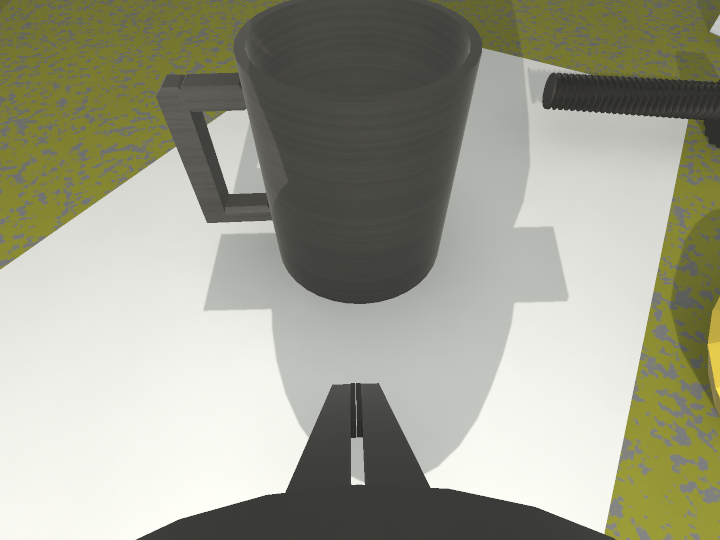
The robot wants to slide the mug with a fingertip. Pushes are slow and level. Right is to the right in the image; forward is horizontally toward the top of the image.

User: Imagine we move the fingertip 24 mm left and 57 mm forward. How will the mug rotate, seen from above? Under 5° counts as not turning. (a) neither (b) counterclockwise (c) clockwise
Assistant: c

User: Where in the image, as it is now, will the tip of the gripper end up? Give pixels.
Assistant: (300, 262)

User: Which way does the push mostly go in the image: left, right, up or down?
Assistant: up

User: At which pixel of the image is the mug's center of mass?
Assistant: (343, 172)
